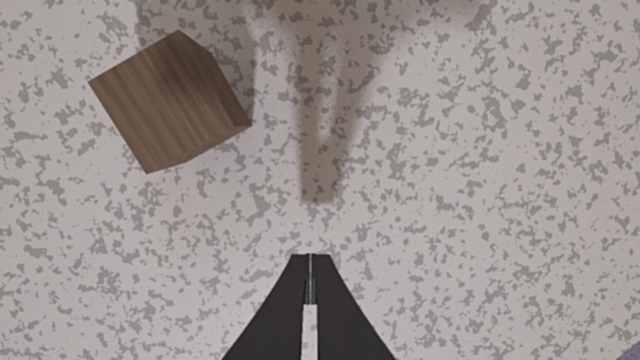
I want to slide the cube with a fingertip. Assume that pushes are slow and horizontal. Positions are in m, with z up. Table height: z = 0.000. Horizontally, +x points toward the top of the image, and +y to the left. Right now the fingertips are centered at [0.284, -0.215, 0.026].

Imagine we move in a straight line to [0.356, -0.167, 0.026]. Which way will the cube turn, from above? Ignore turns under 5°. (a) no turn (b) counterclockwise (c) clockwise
b

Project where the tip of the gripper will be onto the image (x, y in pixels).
[182, 85]

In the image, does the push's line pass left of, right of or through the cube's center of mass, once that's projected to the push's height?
Right of it

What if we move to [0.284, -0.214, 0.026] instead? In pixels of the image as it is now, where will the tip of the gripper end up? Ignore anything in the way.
[308, 264]

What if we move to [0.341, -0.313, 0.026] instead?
[557, 126]

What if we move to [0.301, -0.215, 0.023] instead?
[310, 223]

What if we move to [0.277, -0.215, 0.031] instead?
[310, 286]

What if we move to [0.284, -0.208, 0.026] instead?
[292, 265]

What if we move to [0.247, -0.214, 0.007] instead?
[309, 319]
